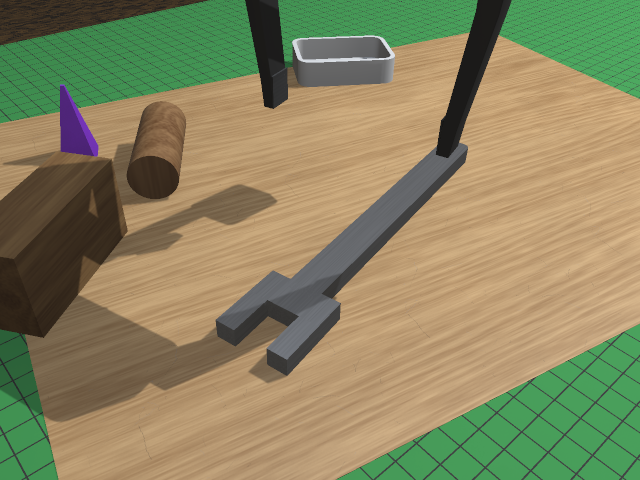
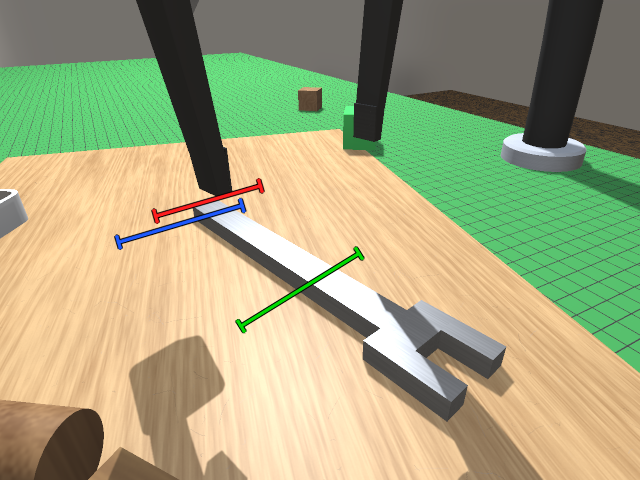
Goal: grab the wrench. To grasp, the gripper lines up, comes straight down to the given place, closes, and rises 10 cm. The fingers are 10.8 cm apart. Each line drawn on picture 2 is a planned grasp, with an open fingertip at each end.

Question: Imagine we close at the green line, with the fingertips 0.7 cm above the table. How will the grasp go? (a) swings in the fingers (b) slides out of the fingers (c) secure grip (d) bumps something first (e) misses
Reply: c
